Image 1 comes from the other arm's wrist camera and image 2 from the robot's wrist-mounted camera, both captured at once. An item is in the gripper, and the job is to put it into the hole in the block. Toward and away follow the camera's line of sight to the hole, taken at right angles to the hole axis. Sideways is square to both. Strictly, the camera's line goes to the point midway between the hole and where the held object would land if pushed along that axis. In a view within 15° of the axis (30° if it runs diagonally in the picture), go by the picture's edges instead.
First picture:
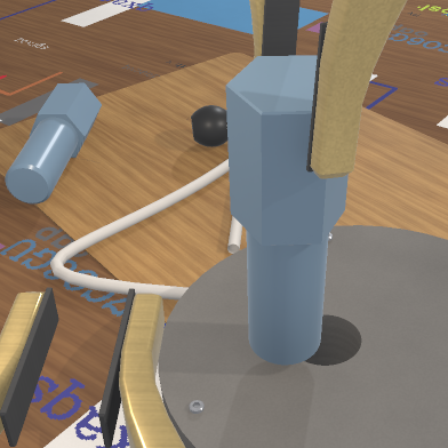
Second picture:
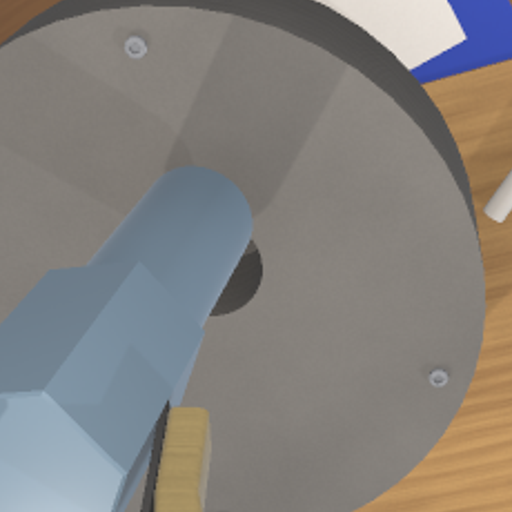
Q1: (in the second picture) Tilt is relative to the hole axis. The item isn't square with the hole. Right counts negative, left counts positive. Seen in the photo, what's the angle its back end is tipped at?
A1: 6°
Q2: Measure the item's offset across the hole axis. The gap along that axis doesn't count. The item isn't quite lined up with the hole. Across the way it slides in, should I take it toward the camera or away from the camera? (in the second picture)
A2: away
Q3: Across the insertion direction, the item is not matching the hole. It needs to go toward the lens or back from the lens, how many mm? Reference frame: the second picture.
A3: Back from the lens, 13 mm.
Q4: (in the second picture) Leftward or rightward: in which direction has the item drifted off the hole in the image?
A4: Leftward
